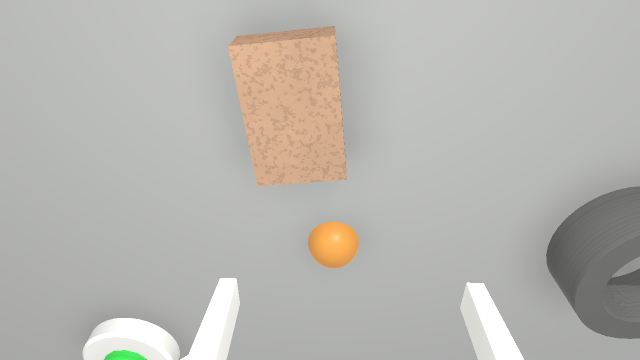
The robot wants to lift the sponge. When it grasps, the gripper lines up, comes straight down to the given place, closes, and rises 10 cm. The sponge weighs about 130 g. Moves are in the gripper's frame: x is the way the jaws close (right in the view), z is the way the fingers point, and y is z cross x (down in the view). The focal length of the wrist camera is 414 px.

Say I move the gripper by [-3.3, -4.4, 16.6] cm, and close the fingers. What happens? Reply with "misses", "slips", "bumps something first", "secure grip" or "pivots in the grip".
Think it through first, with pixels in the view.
Open fingertips: [228, 36] and [345, 38]
Their height above the table: 1.1 cm
Way in: clear.
The fingers overlap it by 1.6 cm from their tips.
Width at the pads: 6.2 cm
Once gripped, the pads press on it head-on.
Weight: about 130 g
Center of mass: [294, 110], 4.7 cm horizontally from the middle of where it's gripped
The pads can hold that.
Answer: secure grip

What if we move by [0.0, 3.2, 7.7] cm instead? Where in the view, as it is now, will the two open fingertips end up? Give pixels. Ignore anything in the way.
[272, 224] and [410, 227]

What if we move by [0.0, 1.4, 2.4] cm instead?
[252, 271] and [438, 275]

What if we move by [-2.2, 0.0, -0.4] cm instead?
[166, 301] and [396, 305]

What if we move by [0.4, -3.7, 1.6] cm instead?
[250, 166] and [483, 170]

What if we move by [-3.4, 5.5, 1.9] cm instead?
[181, 349] and [348, 352]

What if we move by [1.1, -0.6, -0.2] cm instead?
[269, 284] and [502, 288]

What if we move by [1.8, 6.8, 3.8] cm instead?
[302, 333] and [452, 336]
